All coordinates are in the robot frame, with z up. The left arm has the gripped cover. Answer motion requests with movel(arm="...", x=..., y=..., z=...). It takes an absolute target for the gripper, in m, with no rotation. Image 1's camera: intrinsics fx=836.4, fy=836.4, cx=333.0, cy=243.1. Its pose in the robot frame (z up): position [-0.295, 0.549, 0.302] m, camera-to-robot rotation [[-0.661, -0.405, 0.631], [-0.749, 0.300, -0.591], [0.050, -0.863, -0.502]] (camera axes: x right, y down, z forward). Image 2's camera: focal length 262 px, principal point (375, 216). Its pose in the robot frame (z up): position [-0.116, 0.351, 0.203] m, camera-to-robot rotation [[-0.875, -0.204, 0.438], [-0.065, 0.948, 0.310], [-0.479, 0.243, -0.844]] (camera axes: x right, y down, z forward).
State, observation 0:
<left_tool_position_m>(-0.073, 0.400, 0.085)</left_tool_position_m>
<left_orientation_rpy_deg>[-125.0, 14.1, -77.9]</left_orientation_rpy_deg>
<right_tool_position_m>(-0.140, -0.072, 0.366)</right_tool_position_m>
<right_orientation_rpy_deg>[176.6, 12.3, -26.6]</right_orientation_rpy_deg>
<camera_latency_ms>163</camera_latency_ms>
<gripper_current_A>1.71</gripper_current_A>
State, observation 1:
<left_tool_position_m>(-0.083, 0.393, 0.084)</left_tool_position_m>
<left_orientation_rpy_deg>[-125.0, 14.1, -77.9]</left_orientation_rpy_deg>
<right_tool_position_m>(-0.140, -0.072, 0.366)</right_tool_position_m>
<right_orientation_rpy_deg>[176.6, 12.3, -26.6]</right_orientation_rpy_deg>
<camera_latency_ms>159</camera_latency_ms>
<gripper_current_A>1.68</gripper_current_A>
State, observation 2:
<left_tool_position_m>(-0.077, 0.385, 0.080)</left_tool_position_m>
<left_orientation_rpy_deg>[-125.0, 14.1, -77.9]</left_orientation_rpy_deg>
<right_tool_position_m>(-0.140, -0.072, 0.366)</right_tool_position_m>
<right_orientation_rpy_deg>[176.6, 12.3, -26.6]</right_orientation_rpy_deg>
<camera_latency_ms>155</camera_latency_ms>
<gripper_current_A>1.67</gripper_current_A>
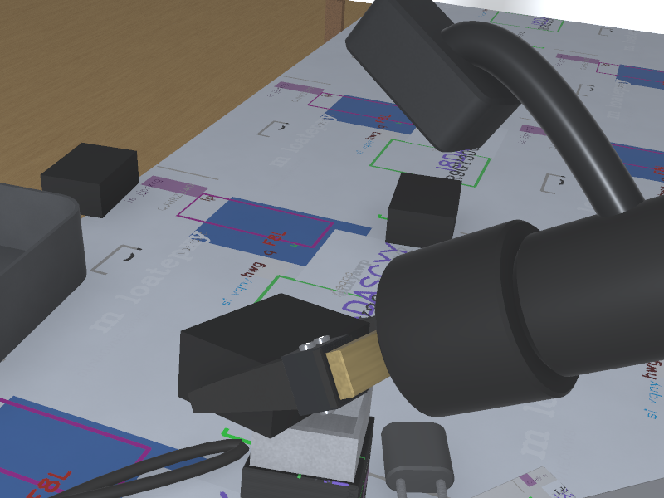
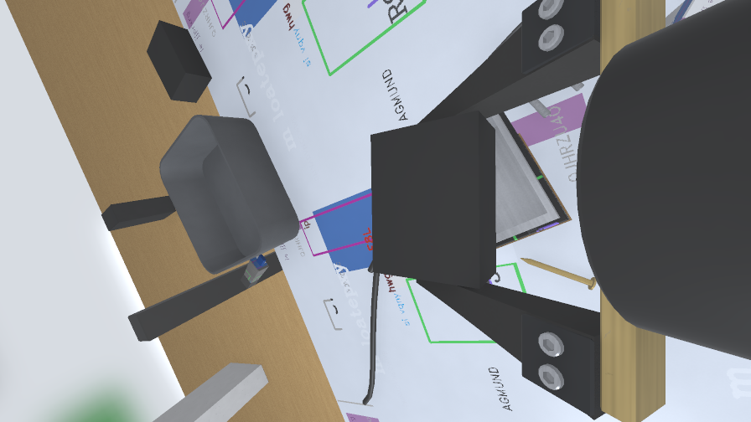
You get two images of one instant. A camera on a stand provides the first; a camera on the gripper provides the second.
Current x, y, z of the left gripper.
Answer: (-0.077, 0.385, 0.080)
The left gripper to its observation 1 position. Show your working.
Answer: Now at (-0.077, 0.385, 0.080)
Move by (-0.006, 0.008, 0.004)
x: -0.077 - 0.006 = -0.083
y: 0.385 + 0.008 = 0.393
z: 0.080 + 0.004 = 0.084
Answer: movel(arm="left", x=-0.083, y=0.393, z=0.084)
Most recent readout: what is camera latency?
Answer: 155 ms
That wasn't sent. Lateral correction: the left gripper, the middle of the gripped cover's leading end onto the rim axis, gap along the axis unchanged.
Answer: movel(arm="left", x=-0.090, y=0.372, z=0.080)
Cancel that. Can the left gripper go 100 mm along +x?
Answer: movel(arm="left", x=0.023, y=0.385, z=0.080)
